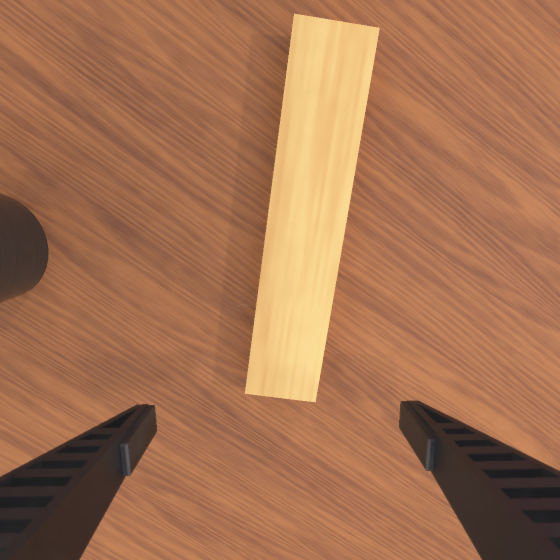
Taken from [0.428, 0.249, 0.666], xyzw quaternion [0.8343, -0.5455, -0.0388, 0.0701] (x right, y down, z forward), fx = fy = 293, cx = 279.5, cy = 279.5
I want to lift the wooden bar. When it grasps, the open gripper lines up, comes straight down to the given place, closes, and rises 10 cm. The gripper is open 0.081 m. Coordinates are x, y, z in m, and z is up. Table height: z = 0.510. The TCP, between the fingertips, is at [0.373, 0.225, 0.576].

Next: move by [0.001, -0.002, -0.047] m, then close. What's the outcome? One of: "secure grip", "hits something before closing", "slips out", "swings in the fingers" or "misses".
misses
